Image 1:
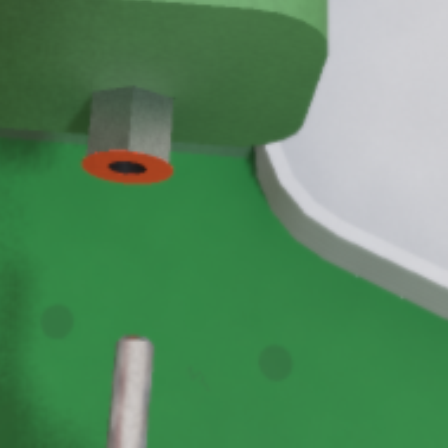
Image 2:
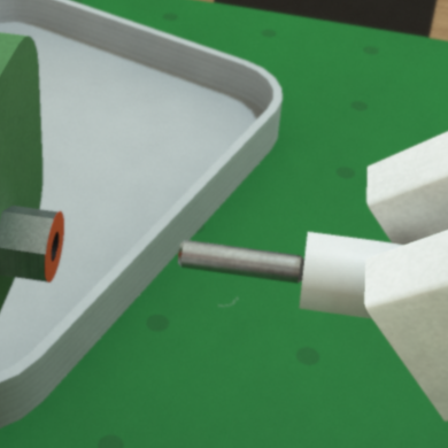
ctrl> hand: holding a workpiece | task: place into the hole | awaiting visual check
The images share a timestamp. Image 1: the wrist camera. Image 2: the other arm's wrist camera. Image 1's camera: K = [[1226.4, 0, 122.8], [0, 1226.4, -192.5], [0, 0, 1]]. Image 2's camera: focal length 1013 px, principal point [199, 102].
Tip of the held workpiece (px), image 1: [135, 338]
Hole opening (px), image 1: [127, 167]
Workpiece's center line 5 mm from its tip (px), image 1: [130, 390]
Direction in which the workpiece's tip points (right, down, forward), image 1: [0.10, -0.79, 0.60]
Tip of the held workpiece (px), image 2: [179, 253]
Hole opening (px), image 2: [54, 246]
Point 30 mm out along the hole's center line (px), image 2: [260, 276]
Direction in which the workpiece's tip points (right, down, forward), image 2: [-0.99, -0.12, 0.12]
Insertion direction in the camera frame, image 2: [-0.99, -0.13, 0.10]
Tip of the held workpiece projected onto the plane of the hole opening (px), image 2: [58, 236]
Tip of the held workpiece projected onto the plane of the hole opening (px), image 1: [147, 169]
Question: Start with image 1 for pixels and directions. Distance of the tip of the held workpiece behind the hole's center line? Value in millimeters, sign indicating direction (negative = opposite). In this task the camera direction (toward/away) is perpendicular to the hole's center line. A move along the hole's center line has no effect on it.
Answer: -0.1
